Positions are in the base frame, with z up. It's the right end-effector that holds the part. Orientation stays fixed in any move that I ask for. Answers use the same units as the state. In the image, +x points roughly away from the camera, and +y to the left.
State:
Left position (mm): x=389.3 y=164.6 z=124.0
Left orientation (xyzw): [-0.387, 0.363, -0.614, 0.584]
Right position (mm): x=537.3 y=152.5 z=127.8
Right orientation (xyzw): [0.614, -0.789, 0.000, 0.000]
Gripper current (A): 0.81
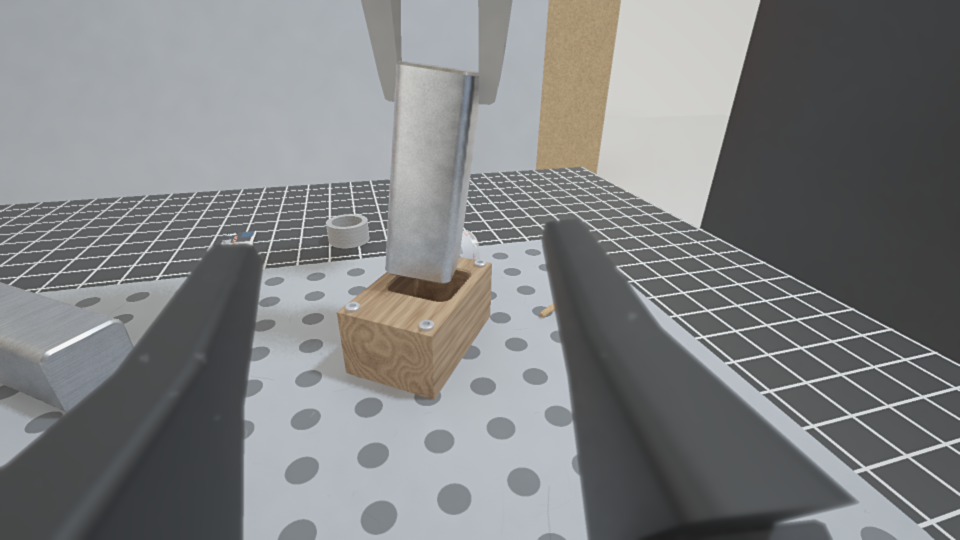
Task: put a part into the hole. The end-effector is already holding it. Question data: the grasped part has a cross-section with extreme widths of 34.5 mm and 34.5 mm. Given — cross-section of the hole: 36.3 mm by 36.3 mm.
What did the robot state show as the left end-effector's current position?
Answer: x=389.3 y=164.6 z=124.0
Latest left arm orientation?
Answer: [-0.387, 0.363, -0.614, 0.584]
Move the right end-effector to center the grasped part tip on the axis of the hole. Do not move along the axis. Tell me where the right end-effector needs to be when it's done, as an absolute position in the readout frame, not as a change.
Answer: x=535.6 y=149.4 z=127.8
